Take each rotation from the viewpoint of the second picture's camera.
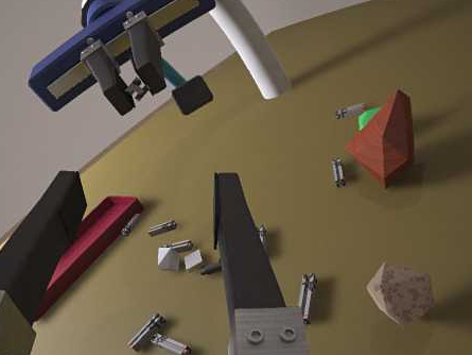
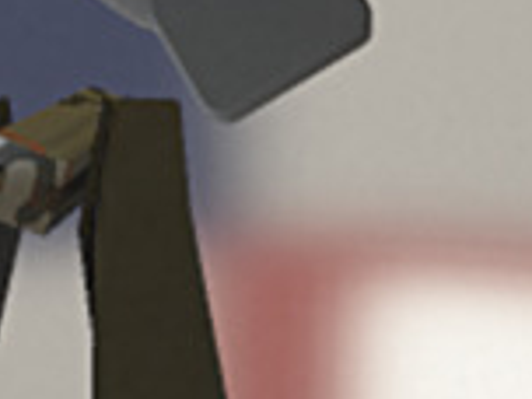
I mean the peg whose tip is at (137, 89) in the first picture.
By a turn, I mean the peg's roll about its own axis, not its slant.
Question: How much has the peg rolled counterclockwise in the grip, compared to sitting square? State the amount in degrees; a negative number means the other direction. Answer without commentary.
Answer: -18
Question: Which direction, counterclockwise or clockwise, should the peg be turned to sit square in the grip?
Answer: Counterclockwise
